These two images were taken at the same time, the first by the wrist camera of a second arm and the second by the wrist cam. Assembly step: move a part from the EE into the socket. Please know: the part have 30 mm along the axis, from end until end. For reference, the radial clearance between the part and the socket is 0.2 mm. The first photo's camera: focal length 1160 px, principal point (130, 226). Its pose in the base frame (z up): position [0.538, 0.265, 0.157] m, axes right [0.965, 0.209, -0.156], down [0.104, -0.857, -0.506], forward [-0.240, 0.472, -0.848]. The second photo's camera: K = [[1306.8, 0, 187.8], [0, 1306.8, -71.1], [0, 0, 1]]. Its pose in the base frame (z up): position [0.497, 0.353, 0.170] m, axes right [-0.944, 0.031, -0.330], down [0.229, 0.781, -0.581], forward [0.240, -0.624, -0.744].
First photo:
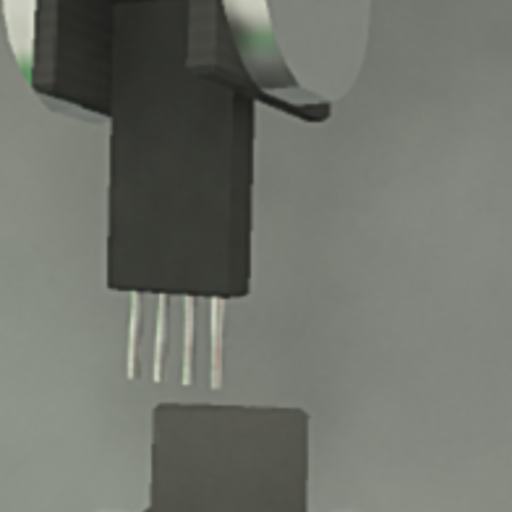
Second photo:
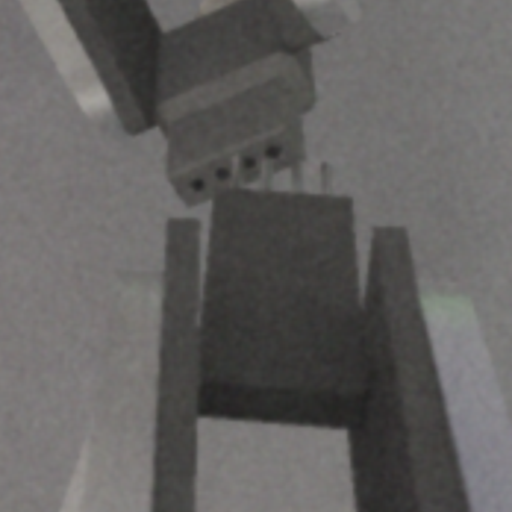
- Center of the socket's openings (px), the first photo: (230, 406)
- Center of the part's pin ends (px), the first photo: (174, 382)
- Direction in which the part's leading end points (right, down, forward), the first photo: [-0.03, 1.00, 0.02]
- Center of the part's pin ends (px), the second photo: (282, 163)
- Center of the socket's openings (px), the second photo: (235, 169)
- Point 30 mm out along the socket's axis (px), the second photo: (240, 440)
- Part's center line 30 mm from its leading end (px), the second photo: (279, 401)
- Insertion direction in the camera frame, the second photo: [0.02, -0.45, 0.89]
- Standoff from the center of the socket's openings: 1.7 mm
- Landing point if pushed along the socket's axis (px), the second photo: (281, 150)
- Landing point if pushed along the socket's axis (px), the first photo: (173, 404)
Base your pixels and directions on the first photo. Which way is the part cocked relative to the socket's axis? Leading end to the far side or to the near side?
Far side
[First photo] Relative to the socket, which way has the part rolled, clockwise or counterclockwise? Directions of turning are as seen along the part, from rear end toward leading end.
Clockwise
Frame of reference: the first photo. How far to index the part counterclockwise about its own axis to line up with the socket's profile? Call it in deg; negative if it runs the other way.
30.1
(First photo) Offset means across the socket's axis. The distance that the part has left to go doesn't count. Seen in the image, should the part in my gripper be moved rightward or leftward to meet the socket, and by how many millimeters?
Rightward, 4.5 mm
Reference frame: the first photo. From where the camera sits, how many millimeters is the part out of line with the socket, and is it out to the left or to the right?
4.5 mm, to the left
